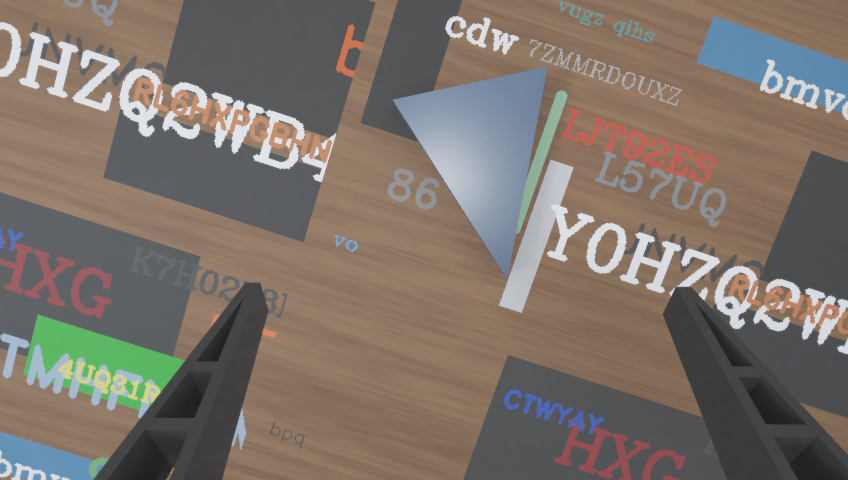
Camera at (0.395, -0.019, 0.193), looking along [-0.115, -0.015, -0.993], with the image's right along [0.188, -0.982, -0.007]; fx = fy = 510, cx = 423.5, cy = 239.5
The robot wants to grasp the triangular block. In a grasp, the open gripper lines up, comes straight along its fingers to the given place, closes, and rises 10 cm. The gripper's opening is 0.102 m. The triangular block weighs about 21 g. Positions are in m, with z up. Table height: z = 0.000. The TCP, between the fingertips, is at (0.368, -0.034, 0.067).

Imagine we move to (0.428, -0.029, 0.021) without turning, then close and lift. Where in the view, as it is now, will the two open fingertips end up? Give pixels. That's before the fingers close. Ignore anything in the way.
(322, 85) and (633, 87)

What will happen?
The fingers miss it, and close on air.

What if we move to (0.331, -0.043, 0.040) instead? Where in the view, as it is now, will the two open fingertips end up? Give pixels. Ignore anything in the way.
(302, 396) and (627, 400)

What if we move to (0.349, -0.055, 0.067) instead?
(334, 382) and (731, 385)

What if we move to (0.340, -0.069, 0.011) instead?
(395, 352) and (671, 355)

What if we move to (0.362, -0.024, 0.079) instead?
(203, 326) and (646, 331)
